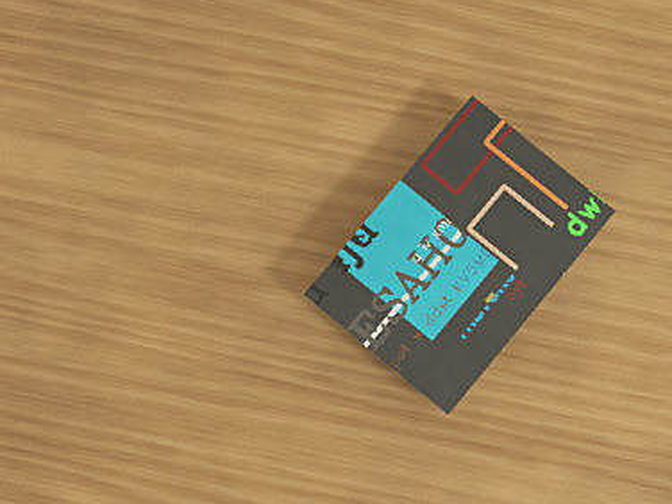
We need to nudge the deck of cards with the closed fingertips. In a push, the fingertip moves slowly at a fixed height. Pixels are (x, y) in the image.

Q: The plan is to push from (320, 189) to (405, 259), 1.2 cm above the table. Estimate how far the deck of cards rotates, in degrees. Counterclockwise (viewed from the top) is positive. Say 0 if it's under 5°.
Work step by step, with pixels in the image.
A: In the image, it goes mostly right.
The center of mass is at (461, 255).
The push's line passes below the center of mass.
Pushing right, below the center of mass, turns it counterclockwise.
Answer: 21
